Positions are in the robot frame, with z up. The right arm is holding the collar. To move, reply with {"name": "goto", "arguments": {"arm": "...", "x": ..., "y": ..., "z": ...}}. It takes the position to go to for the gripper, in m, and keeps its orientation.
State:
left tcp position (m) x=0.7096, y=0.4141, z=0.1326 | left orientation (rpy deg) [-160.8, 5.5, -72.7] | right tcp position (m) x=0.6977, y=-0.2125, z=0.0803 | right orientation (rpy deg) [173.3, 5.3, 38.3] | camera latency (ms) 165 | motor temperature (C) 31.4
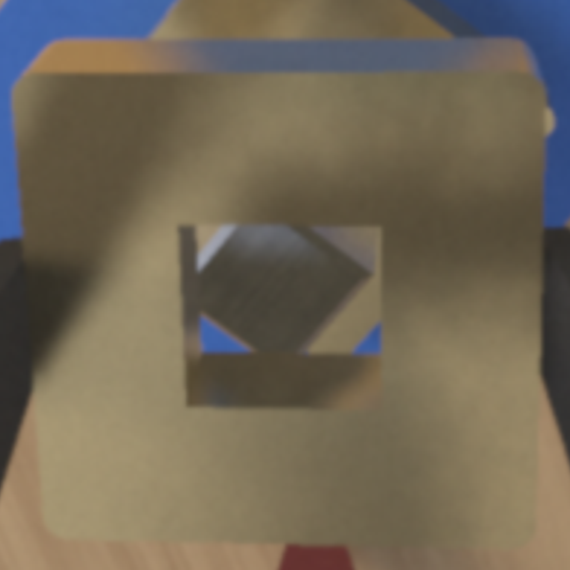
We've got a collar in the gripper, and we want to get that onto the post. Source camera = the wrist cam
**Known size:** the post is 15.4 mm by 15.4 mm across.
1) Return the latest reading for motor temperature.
31.4 C

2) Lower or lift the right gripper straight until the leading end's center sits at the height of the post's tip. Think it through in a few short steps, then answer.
Now at x=0.6977, y=-0.2125, z=0.0803
Move by x=0.0000, y=0.0000, z=-0.0056
x: 0.6977 + 0.0000 = 0.6977
y: -0.2125 + 0.0000 = -0.2125
z: 0.0803 - 0.0056 = 0.0747
=> {"name": "goto", "arguments": {"arm": "right", "x": 0.6977, "y": -0.2125, "z": 0.0747}}

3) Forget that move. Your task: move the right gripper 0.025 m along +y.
{"name": "goto", "arguments": {"arm": "right", "x": 0.6977, "y": -0.1875, "z": 0.0803}}
